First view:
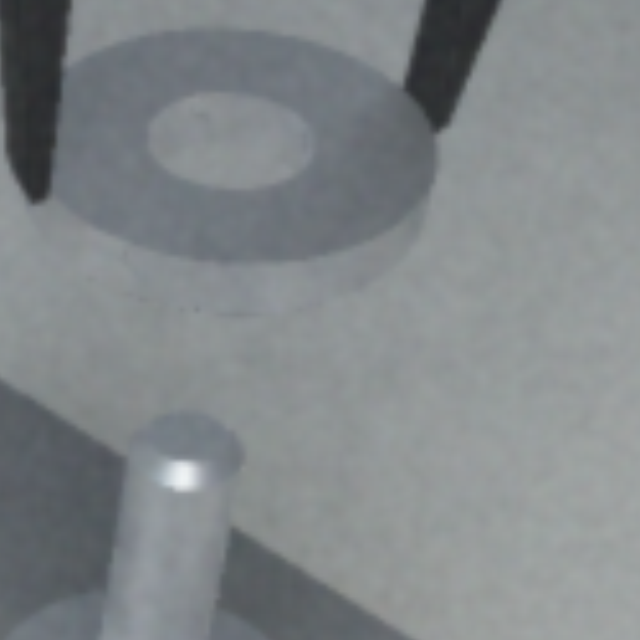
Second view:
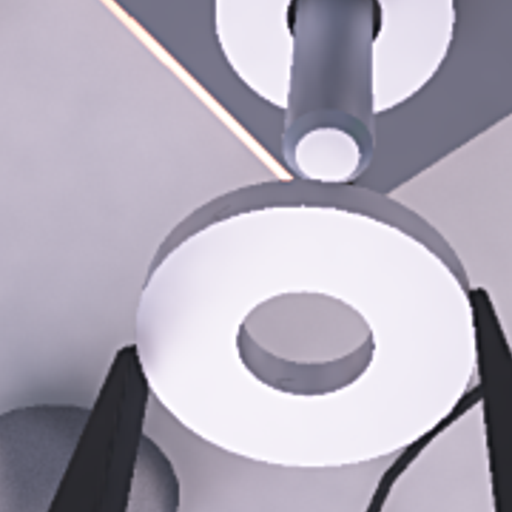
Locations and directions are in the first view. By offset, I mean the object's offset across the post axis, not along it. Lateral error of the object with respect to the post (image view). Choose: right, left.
Left

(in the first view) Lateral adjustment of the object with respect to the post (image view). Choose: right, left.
Right

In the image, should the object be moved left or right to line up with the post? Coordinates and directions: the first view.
Right

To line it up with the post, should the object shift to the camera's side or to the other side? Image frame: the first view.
the other side
